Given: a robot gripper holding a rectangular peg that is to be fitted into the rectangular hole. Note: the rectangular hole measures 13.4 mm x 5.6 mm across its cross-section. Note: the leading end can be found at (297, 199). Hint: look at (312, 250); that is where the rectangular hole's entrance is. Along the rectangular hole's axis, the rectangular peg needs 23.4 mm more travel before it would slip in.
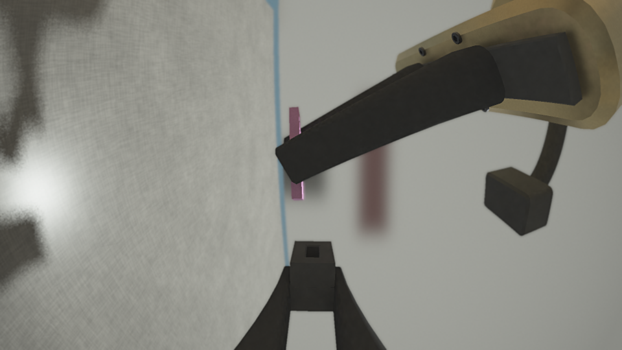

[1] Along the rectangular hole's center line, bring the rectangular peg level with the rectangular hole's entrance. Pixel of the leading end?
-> (297, 252)

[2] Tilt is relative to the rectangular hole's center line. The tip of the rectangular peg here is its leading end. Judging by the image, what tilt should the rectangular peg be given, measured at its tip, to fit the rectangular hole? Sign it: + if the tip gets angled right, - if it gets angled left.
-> -3°

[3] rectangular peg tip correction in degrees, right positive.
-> -3

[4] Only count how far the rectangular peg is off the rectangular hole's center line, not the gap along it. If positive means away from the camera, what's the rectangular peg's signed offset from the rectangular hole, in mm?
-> -2 mm

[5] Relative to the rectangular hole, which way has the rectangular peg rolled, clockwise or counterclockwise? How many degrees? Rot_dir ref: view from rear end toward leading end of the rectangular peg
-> 0°

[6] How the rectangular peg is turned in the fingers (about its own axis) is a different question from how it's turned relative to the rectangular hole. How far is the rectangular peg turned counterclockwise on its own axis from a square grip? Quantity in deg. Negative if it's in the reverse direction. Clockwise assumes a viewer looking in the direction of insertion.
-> 2

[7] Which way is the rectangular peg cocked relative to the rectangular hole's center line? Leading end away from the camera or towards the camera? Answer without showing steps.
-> towards

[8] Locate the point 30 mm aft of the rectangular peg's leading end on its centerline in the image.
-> (295, 130)

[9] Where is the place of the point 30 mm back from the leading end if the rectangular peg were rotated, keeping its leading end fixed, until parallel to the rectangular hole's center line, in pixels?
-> (298, 126)

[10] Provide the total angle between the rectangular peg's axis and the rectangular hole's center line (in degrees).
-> 14°
